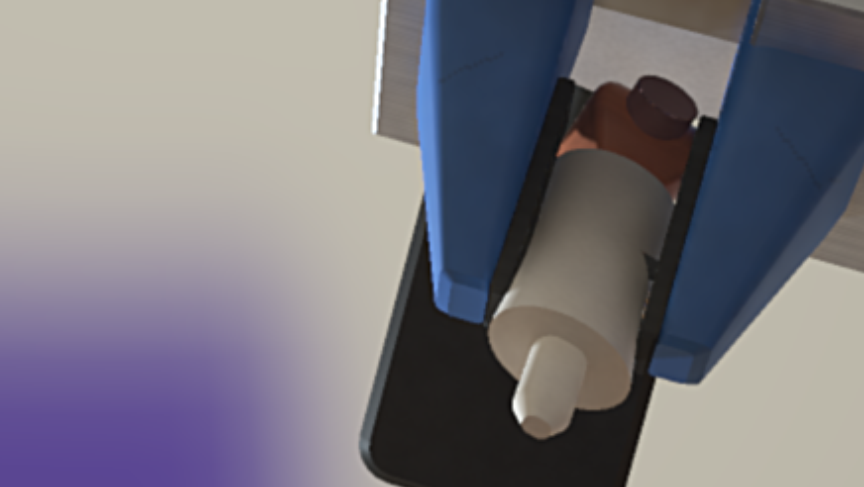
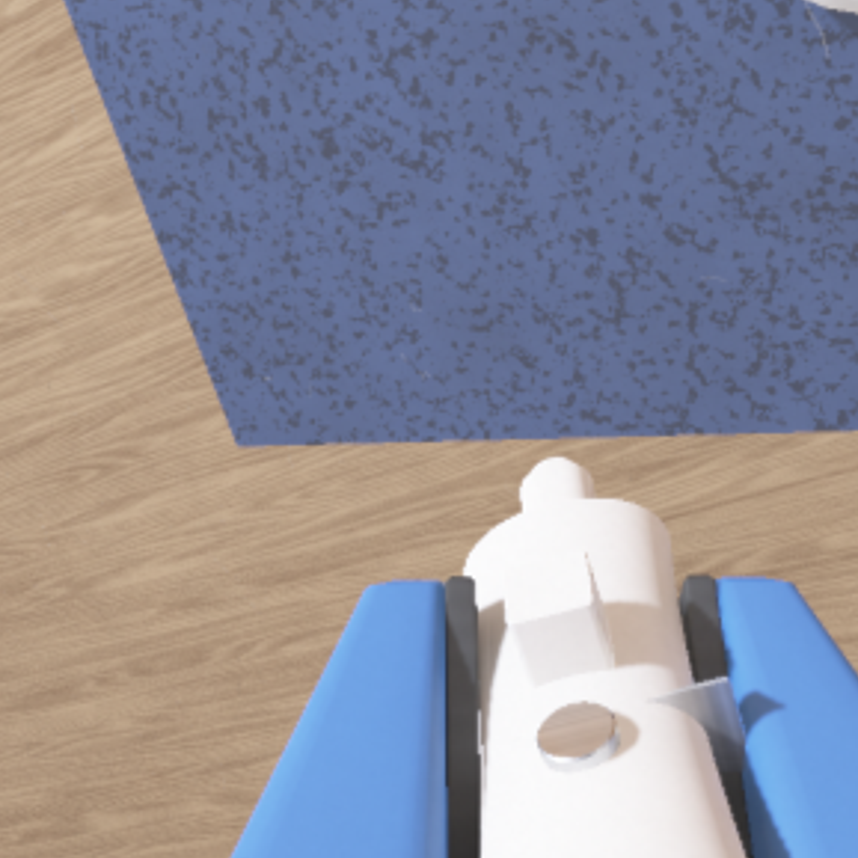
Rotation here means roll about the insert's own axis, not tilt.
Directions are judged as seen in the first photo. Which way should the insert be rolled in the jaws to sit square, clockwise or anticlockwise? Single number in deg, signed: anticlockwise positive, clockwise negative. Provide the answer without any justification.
17
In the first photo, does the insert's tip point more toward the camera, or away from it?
toward
